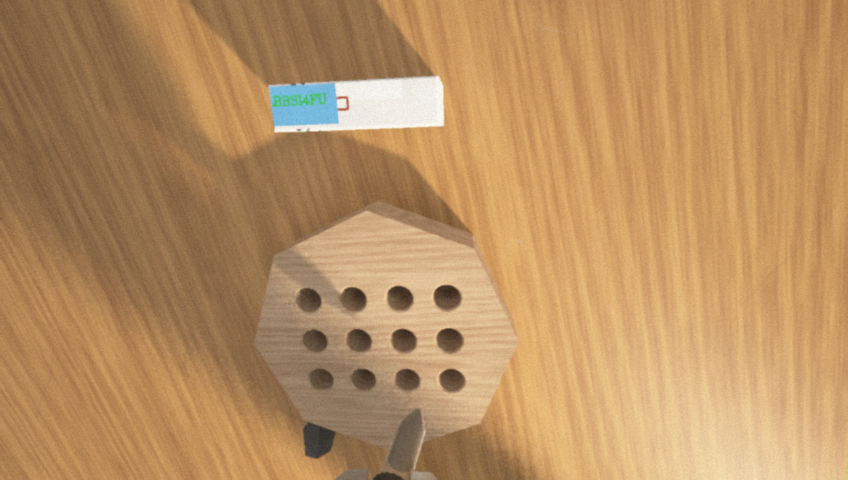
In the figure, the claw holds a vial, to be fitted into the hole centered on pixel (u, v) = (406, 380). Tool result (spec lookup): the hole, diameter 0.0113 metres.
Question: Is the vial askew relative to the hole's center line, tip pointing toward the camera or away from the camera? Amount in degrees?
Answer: Toward, 2 degrees
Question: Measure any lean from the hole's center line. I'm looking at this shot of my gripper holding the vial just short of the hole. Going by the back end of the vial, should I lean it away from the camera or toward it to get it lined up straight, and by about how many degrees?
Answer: Toward the camera, 2°
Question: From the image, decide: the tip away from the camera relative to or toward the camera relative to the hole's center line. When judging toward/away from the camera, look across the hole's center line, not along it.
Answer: Toward
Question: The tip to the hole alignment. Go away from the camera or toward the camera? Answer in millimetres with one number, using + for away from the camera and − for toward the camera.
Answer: 3.4
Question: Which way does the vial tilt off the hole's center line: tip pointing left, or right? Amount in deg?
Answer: Right, 7 degrees
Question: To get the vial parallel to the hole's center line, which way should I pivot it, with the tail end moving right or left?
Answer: Right
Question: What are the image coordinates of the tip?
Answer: (418, 409)
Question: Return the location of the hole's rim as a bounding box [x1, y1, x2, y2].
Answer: [394, 369, 419, 391]
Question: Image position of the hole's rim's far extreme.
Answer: (404, 391)
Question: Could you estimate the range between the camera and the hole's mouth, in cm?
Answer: 17.8 cm
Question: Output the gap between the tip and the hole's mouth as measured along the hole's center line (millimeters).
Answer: 19.6 mm
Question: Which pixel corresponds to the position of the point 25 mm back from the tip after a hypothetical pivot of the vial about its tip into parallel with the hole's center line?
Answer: (409, 463)
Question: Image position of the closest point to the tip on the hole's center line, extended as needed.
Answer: (399, 412)
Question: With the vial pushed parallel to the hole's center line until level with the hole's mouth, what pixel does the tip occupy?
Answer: (423, 377)
